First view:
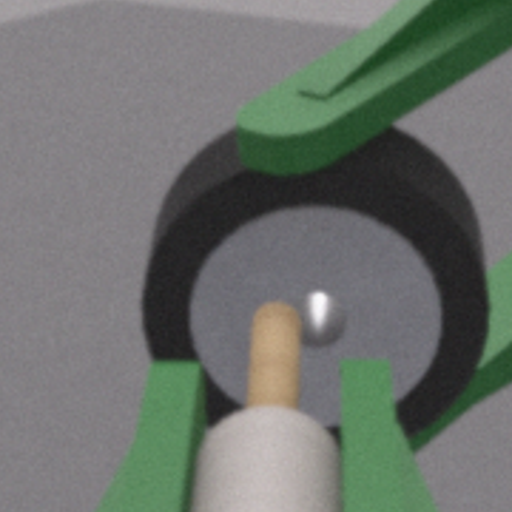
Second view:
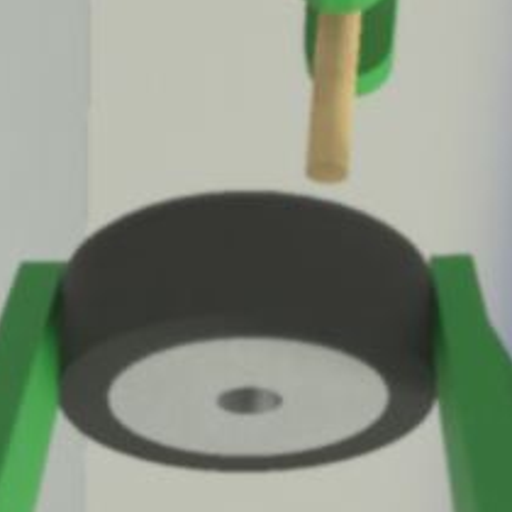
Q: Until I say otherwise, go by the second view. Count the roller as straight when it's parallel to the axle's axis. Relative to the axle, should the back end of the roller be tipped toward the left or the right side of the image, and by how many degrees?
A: Toward the left side, 5 degrees

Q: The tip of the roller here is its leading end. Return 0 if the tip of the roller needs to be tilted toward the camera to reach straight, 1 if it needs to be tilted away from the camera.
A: 0

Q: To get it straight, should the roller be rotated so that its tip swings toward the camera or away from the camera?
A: Toward the camera

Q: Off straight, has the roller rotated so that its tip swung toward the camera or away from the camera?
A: Away from the camera

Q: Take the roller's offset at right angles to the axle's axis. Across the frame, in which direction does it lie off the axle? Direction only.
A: left

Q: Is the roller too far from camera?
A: No

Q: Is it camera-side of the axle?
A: Yes.

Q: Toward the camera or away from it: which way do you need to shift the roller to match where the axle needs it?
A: Away
